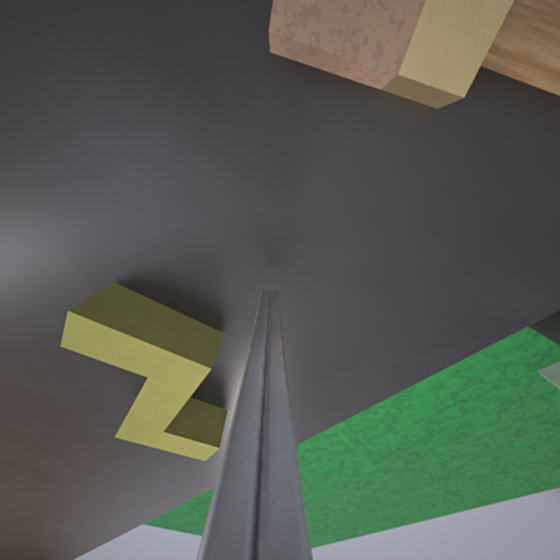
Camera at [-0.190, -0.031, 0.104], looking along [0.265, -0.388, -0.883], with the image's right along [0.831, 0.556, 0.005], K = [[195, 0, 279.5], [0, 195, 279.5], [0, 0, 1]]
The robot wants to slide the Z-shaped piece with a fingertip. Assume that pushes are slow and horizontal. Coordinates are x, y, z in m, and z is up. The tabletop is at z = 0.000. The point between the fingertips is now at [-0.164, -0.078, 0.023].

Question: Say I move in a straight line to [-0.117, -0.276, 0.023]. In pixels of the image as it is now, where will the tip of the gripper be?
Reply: [201, 466]

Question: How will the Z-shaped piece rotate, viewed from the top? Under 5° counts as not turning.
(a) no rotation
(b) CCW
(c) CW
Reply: c
